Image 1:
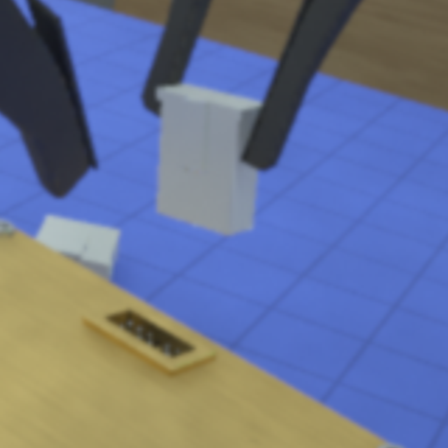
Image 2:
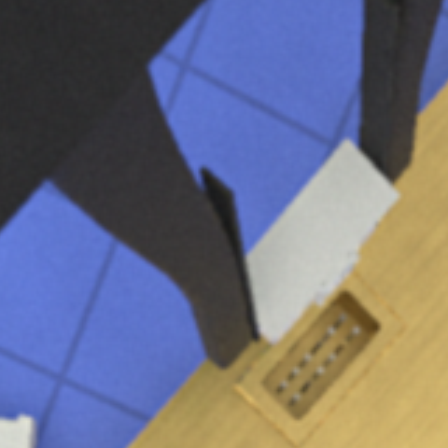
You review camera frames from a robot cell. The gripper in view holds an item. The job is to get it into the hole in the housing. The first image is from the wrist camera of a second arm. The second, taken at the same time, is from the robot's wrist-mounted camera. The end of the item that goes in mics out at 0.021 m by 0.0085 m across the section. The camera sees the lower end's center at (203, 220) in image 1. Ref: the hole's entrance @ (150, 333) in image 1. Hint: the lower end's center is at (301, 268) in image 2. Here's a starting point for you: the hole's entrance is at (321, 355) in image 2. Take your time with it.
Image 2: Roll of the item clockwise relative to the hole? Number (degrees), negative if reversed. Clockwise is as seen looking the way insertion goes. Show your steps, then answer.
Across its lower end, its midline runs from (279, 246) to (322, 290)
Matched to the hole, that would run from (279, 246) to (322, 290)
So it's rolled about 0°
Answer: 0
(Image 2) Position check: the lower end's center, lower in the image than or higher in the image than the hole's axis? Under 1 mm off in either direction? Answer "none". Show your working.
Lower end at (301, 268), hole at (321, 355)
Gap along the axis ≈ 24.8 mm
Pushed straight in, it lands at (282, 306)
Its miss has a component of 48.4 px up in the image
Scale that way ≈ 6.29 px/mm
Offset = 48.4 / 6.29 = 7.7 mm
Answer: Higher
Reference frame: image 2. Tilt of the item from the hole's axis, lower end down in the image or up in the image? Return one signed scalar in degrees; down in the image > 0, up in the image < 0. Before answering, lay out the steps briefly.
Lower end at (301, 268)
20 mm back along its center line: (307, 247)
If it were straight, that would be at (320, 228)
The difference has a component of 19.0 px down in the image
At about 8.46 px/mm, that's 19.0 / 8.46 = 2.2 mm
Its top leans asin(2.2 / 20) = 6° that way, so its lower end points up in the image
Answer: -6
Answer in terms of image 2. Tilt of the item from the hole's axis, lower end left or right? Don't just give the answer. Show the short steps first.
Lower end at (301, 268)
20 mm back along its center line: (307, 247)
If it were straight, that would be at (320, 228)
The difference has a component of 12.8 px left
At about 7.81 px/mm, that's 12.8 / 7.81 = 1.6 mm
Its top leans asin(1.6 / 20) = 5° that way, so its lower end points right
Answer: Right
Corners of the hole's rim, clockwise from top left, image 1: (102, 317), (129, 308), (198, 348), (171, 358)
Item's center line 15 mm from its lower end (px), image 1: (209, 148)
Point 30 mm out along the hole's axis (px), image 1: (172, 202)
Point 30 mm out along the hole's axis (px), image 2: (351, 318)
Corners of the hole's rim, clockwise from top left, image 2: (344, 287), (383, 326), (298, 423), (258, 384)
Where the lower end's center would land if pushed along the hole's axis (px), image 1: (183, 325)
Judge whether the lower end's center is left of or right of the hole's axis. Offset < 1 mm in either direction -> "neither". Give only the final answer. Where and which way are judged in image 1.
Right
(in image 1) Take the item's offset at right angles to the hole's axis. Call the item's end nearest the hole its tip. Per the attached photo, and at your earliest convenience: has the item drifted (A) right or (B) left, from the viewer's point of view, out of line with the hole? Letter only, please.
A
